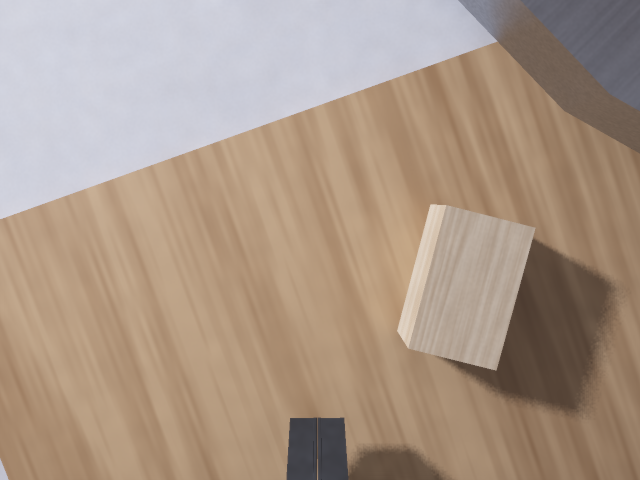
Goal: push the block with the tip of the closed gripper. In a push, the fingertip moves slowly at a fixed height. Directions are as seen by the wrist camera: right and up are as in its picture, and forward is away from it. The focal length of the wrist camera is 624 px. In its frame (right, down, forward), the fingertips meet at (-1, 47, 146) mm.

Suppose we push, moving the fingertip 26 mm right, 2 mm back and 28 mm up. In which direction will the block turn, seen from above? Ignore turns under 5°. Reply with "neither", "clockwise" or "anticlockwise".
neither

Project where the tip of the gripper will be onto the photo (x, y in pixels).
(428, 323)
